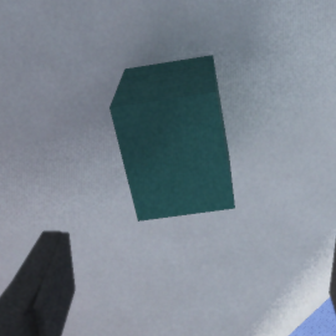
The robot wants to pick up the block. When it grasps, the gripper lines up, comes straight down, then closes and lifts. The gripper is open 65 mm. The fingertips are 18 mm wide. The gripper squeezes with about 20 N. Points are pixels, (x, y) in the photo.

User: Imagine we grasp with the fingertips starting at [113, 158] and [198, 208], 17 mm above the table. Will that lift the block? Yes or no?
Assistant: No
